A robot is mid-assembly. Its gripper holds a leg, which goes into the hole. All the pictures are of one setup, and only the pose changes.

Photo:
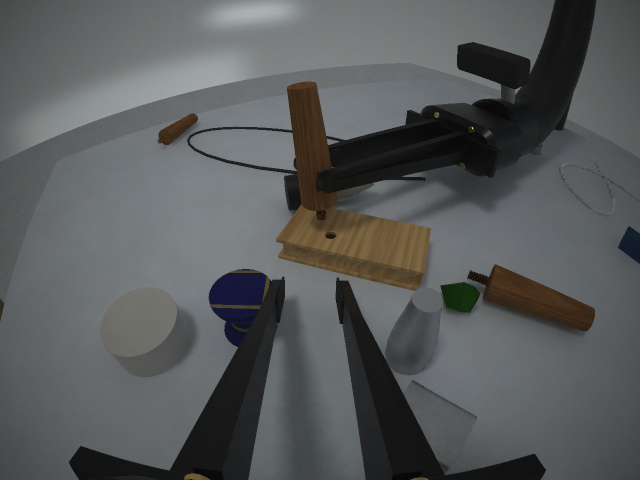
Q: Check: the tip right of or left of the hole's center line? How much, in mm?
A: left, 5.5 mm
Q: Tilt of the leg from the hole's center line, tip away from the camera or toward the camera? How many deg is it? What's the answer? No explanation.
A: away, 2 degrees
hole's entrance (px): (330, 234)
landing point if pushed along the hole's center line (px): (321, 224)

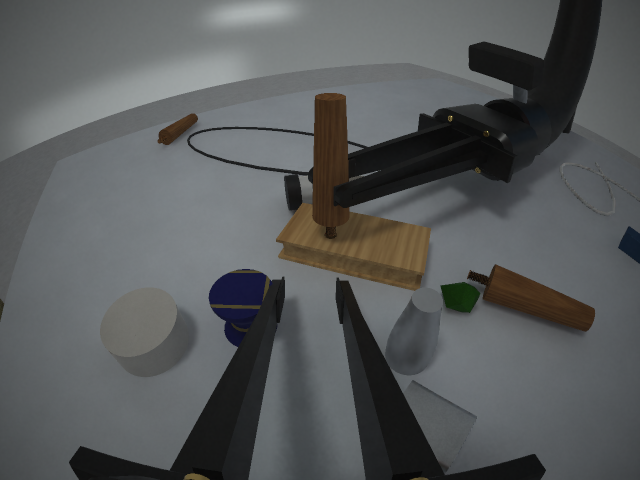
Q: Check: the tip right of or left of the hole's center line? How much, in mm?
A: 0.0 mm
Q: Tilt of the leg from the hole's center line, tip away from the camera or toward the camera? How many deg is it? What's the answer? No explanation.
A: 0 degrees
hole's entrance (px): (330, 234)
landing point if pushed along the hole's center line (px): (330, 234)

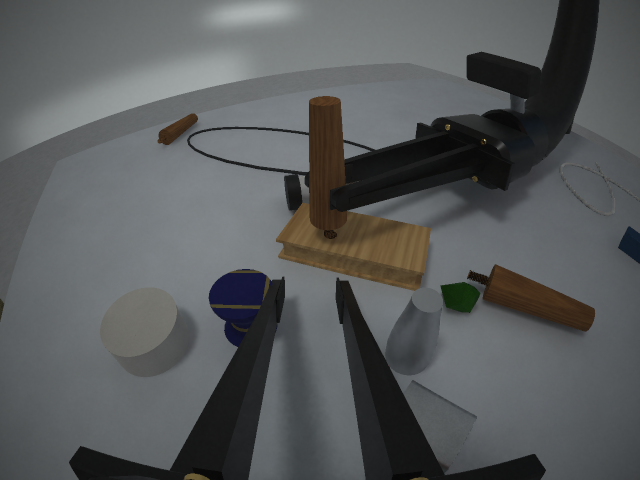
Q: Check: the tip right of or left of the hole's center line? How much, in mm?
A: left, 1.2 mm
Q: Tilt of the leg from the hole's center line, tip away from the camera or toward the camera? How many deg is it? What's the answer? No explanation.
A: away, 3 degrees
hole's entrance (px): (330, 234)
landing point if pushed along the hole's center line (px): (328, 235)

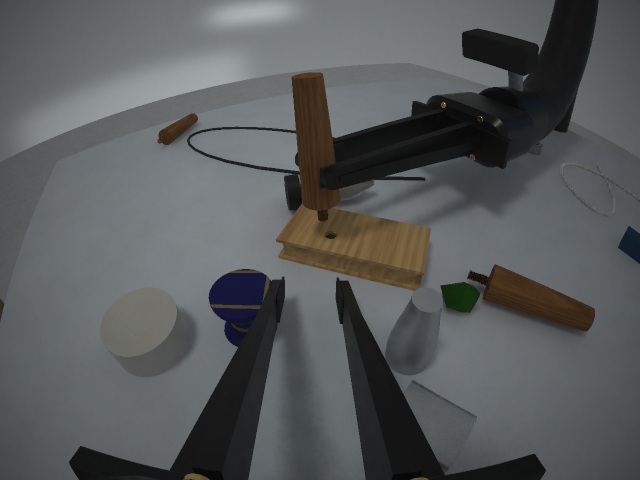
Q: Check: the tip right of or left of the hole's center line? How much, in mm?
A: left, 4.5 mm
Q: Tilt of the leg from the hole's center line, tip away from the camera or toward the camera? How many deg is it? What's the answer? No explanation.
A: 0 degrees
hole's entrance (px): (330, 234)
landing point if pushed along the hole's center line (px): (323, 234)

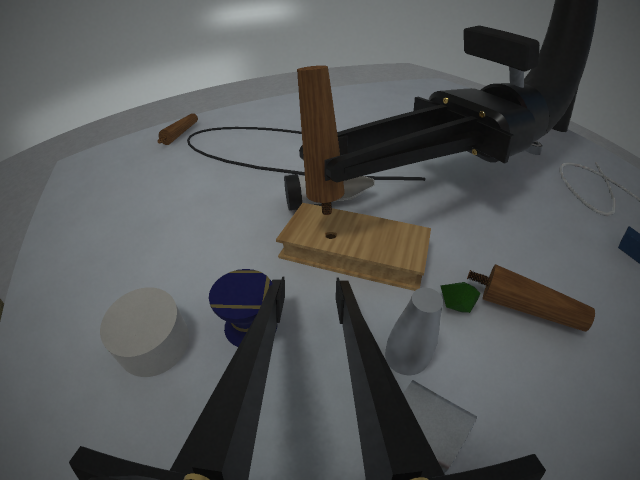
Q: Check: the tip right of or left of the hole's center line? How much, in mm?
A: left, 2.1 mm
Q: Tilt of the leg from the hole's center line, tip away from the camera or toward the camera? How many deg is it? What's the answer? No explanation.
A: toward, 2 degrees
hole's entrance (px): (330, 234)
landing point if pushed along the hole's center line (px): (327, 232)

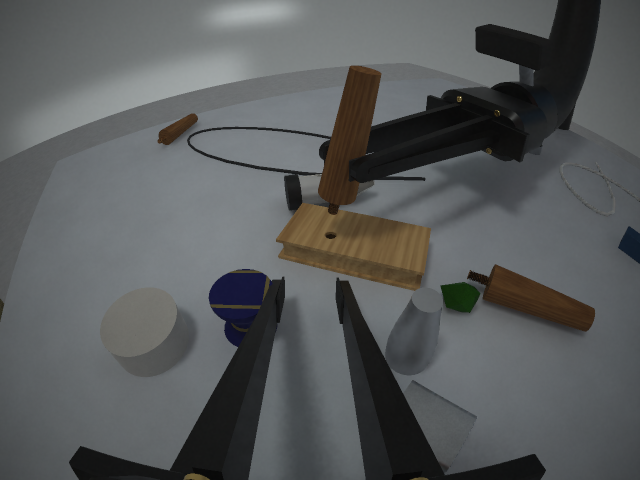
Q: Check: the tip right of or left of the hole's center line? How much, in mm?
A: right, 1.1 mm
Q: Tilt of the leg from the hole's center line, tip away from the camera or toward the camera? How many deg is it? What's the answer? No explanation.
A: away, 3 degrees
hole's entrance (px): (330, 234)
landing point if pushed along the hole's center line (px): (332, 234)

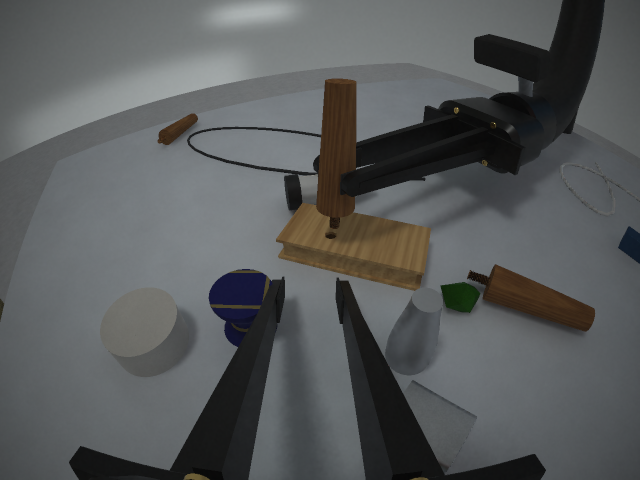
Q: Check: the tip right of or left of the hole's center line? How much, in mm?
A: right, 2.2 mm
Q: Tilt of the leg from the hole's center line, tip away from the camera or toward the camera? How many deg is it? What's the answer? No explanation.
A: toward, 2 degrees
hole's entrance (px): (330, 234)
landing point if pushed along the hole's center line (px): (334, 237)

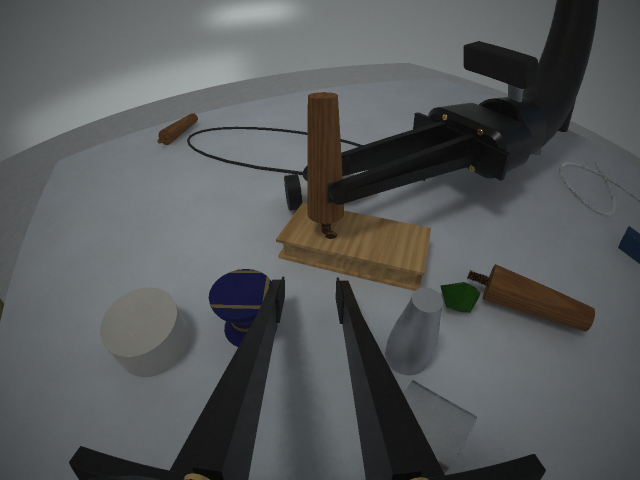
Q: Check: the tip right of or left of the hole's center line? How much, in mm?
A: left, 2.9 mm
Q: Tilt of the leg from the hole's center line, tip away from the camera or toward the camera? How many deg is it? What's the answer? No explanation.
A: toward, 2 degrees
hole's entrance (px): (330, 234)
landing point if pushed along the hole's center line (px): (326, 231)
